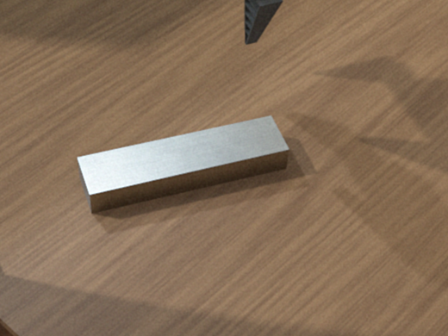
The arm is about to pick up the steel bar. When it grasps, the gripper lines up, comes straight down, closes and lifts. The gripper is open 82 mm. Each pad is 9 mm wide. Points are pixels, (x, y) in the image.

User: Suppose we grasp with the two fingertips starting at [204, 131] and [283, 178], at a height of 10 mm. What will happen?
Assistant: It swings in the fingers, since they grip too far from its center of mass.
